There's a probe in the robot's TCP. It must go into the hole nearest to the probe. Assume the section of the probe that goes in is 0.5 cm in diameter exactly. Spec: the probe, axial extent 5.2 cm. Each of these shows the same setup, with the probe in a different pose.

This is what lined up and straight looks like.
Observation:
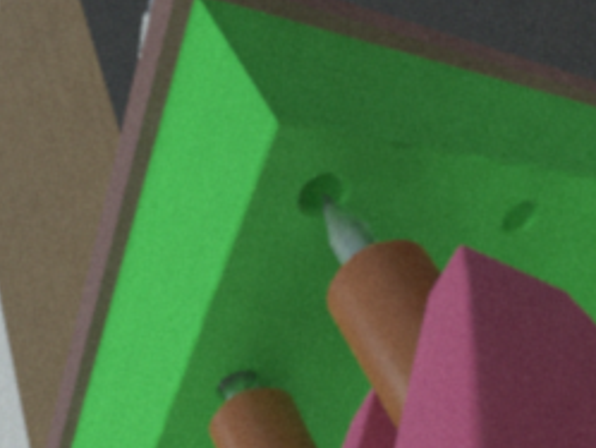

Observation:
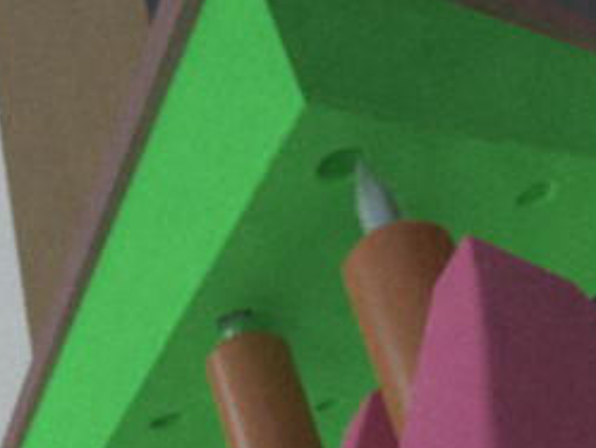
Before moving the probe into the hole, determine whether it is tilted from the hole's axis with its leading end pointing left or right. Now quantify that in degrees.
right, 1°

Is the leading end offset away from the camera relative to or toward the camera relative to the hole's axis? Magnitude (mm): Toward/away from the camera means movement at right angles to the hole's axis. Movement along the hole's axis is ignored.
toward, 2.4 mm

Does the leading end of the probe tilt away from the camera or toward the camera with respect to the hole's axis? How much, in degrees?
away, 4°

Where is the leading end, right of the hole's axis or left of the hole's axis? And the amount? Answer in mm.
right, 2.4 mm
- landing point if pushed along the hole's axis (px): (356, 148)

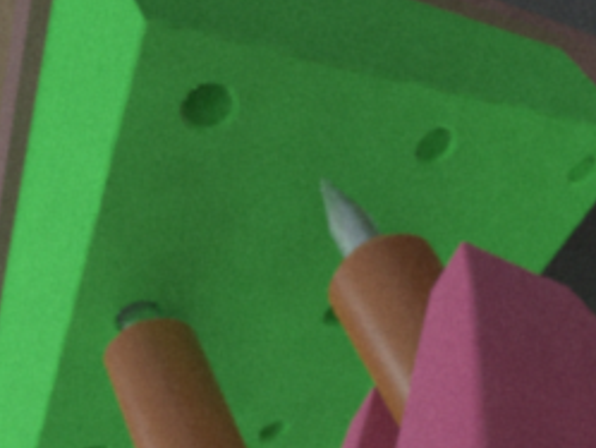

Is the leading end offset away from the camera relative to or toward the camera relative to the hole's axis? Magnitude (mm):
away, 7.7 mm

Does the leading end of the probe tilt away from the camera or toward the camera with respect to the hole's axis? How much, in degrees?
toward, 3°

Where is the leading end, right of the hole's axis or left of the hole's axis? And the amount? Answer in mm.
right, 7.2 mm
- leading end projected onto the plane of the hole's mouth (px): (289, 124)

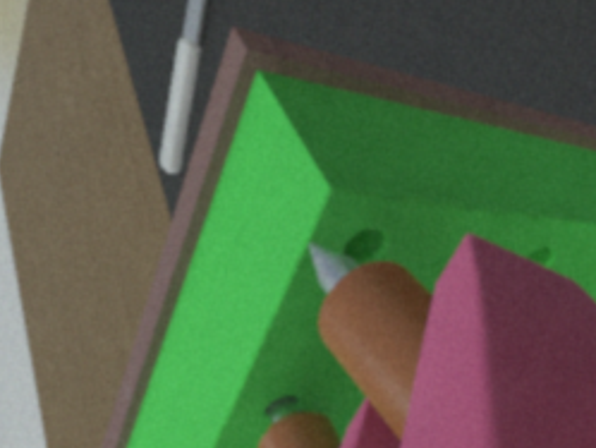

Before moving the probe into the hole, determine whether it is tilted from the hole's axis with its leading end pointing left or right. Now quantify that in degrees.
left, 8°

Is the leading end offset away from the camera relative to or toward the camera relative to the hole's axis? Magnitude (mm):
toward, 8.3 mm

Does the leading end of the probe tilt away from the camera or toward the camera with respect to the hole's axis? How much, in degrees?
away, 9°

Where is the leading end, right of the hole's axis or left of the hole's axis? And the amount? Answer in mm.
left, 6.1 mm
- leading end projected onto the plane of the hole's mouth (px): (305, 233)

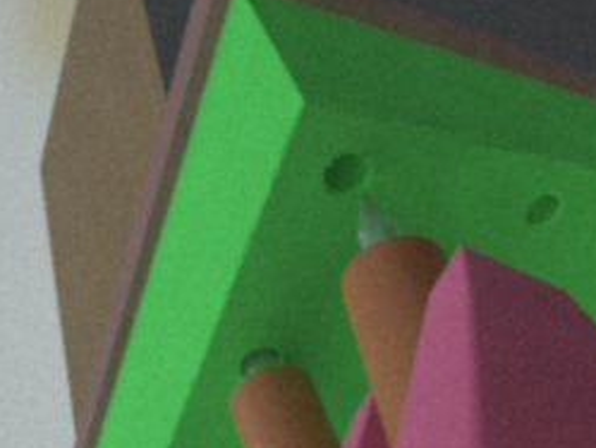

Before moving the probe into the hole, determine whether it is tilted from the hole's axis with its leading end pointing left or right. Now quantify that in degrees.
right, 6°

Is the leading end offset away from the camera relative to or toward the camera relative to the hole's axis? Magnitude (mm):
away, 2.1 mm

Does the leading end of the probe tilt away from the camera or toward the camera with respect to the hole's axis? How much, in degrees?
away, 5°

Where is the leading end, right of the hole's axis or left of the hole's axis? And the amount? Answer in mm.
right, 0.7 mm
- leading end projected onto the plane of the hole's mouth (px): (358, 184)

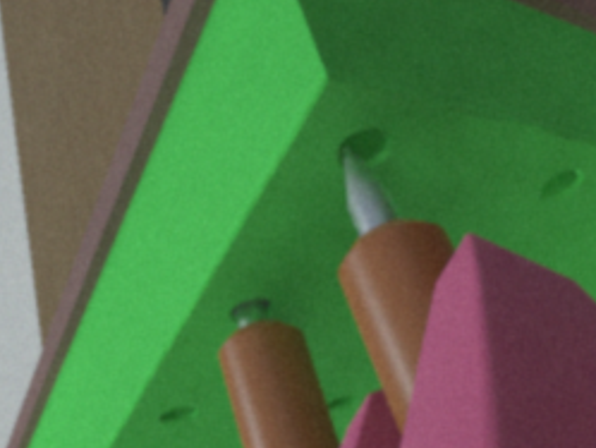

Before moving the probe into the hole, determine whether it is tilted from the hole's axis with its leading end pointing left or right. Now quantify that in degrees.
left, 2°

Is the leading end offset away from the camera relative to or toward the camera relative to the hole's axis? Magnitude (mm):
toward, 1.6 mm

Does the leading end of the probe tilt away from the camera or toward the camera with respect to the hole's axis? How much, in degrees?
toward, 1°

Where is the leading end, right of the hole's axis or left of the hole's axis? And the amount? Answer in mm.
left, 1.9 mm
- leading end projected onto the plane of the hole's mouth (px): (346, 148)

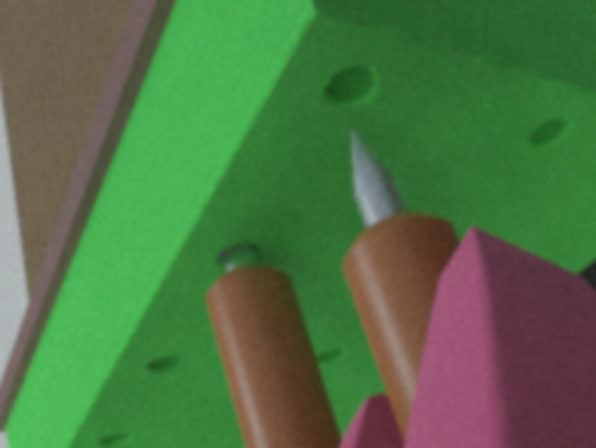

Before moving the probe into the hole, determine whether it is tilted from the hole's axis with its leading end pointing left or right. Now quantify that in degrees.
0°

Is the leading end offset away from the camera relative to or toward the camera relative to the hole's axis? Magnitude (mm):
toward, 1.4 mm

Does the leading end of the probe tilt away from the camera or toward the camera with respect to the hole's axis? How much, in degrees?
toward, 3°

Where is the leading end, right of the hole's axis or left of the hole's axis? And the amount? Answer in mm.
left, 1.6 mm
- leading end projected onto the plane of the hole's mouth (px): (337, 85)

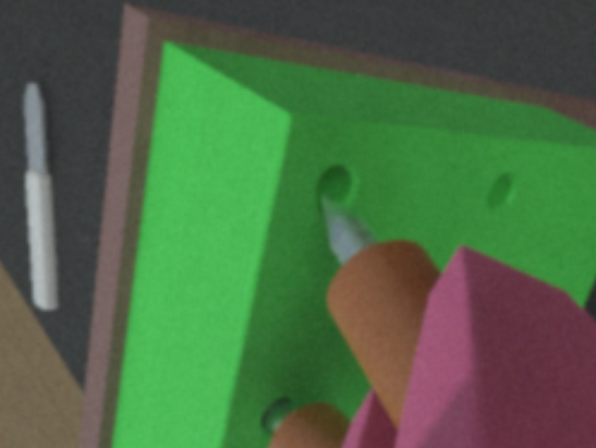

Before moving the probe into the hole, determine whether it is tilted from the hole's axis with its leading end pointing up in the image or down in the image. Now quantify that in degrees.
up, 18°

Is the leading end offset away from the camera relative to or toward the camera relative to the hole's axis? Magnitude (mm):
toward, 2.7 mm

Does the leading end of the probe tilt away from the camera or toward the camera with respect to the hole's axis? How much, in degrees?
away, 3°

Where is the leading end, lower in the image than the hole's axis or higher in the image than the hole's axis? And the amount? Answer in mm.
lower, 1.5 mm
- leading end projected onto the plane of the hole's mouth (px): (317, 191)
